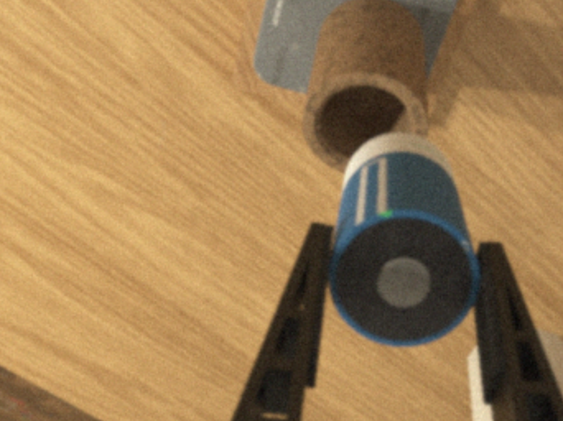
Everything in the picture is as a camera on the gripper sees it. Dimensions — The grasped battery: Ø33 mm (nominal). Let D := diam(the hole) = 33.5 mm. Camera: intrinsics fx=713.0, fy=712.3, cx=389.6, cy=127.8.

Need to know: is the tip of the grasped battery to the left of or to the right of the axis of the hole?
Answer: right

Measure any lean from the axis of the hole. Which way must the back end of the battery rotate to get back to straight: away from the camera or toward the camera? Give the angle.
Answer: Away from the camera, 20°

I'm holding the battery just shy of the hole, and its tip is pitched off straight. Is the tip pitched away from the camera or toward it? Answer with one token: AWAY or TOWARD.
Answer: AWAY

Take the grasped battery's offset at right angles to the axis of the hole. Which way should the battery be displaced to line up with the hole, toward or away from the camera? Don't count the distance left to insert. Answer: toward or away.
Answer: away

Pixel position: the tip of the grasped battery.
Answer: (399, 185)

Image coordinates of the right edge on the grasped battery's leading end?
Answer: (454, 187)

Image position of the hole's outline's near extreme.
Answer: (366, 88)

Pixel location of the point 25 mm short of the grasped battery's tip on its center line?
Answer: (400, 217)

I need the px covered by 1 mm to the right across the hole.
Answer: 2.8

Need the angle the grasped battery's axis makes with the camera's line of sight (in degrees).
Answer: 20°

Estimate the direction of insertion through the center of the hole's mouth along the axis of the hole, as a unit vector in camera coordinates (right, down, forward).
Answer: [0.01, -0.57, 0.82]

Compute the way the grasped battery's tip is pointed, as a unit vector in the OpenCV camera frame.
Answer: [0.00, -0.26, 0.96]

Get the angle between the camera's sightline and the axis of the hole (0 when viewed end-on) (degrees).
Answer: 35°

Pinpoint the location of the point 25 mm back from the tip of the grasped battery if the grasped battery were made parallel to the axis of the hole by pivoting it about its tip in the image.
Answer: (398, 244)

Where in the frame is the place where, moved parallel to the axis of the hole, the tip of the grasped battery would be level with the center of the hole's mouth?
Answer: (399, 101)
